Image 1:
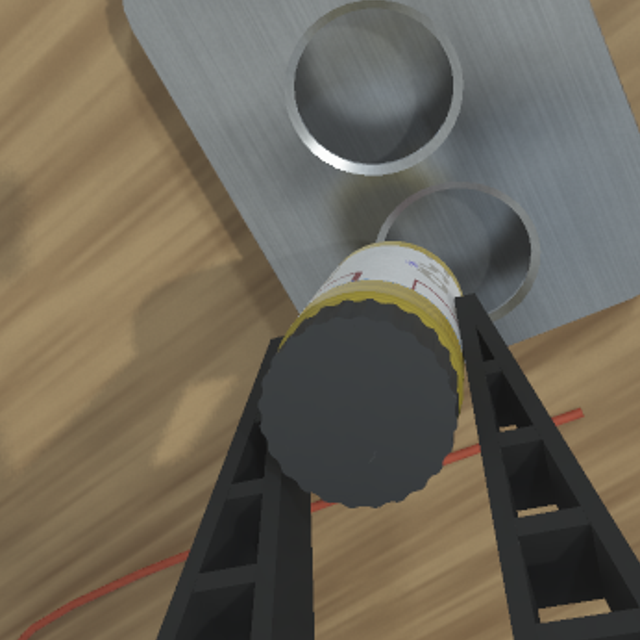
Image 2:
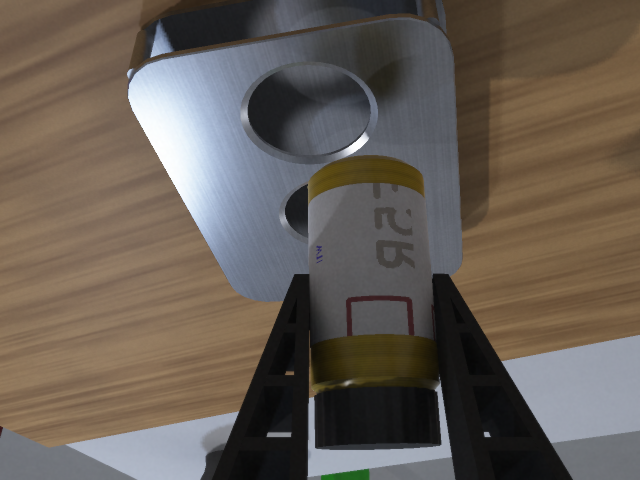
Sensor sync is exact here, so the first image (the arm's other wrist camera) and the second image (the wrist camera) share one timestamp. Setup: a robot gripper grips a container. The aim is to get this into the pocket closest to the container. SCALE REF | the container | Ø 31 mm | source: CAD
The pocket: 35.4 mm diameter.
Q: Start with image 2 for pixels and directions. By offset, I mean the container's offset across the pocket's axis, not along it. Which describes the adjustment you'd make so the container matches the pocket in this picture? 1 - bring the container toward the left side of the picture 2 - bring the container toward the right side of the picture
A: 1
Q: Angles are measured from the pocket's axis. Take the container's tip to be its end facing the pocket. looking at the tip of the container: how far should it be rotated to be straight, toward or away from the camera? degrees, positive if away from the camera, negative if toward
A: +17°
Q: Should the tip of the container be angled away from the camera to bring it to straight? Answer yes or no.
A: yes
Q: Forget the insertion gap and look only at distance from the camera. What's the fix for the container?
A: Move it toward the camera.
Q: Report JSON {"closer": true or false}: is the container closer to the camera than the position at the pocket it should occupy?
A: {"closer": false}
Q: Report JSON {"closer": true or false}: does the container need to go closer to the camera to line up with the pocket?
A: {"closer": true}
